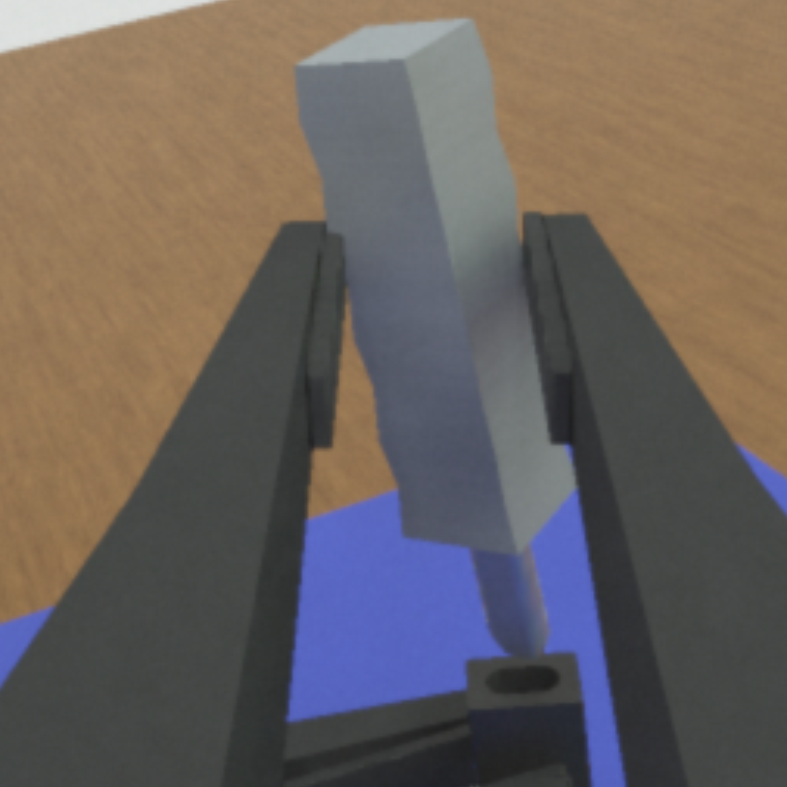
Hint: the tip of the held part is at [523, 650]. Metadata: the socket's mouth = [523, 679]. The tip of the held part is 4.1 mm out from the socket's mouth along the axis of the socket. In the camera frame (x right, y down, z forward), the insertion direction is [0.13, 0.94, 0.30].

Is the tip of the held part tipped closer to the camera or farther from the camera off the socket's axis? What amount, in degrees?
1.4 degrees closer
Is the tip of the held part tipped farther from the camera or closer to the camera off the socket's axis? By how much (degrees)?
1.4 degrees closer
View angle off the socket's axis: 53.0 degrees
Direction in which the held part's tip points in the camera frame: [0.23, 0.94, 0.27]
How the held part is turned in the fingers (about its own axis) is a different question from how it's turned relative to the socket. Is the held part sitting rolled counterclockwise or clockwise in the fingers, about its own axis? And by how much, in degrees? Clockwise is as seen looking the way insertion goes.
31.8 degrees clockwise
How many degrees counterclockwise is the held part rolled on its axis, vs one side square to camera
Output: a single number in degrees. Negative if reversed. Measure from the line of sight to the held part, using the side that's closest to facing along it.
-35.8
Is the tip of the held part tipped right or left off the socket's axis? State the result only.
Right
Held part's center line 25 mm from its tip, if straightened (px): [502, 461]
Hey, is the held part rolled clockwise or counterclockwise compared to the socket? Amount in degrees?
31.6 degrees clockwise
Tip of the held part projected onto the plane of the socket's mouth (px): [526, 679]
